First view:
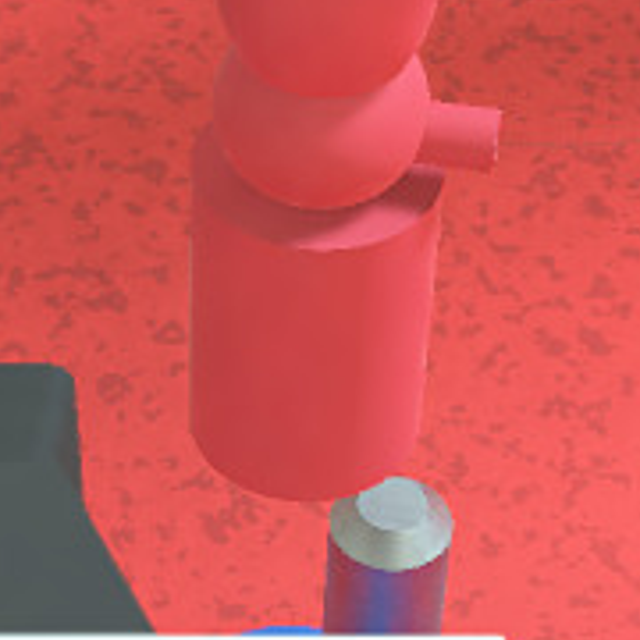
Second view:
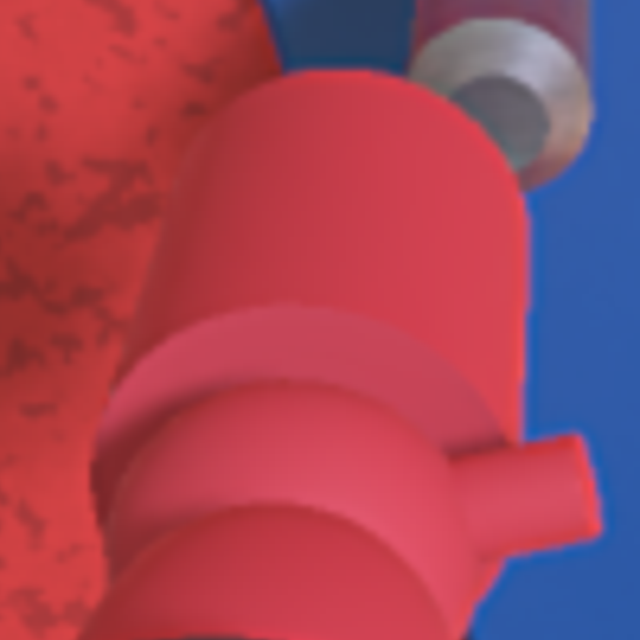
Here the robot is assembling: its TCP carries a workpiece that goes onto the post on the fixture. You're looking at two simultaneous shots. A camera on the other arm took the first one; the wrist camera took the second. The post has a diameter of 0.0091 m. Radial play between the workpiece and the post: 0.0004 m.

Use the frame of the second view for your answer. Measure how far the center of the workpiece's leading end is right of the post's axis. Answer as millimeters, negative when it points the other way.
-6.0
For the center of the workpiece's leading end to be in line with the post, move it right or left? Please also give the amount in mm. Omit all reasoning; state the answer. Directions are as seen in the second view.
6.0 mm right
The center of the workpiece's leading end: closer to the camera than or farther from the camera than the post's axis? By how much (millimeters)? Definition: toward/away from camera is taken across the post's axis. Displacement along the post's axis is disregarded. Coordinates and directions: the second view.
3.0 mm farther
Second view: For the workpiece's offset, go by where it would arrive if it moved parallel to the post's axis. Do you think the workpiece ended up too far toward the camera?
No
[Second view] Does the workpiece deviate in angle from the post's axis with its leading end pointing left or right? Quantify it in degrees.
0°
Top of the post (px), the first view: [392, 503]
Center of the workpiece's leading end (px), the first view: [304, 417]
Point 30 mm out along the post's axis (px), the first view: [420, 194]
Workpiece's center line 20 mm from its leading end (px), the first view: [315, 206]
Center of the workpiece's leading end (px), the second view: [350, 235]
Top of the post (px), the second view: [495, 124]
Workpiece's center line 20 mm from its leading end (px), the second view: [313, 449]
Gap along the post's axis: 8.3 mm
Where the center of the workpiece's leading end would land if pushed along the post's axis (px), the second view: [362, 162]
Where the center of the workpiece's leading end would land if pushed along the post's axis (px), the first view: [300, 496]
